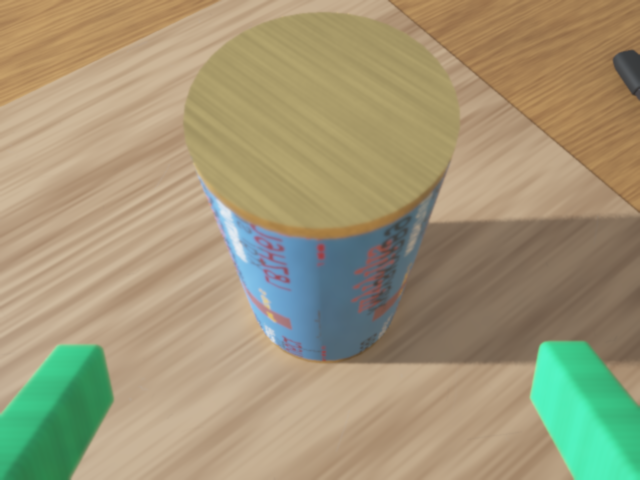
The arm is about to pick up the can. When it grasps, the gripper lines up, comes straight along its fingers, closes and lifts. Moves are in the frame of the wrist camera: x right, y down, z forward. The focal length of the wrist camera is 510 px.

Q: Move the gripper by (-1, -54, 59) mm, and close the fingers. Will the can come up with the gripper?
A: Yes.

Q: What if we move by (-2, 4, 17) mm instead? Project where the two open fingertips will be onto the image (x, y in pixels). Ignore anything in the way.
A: (131, 369) and (491, 367)

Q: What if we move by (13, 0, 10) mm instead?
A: (189, 361) and (575, 359)
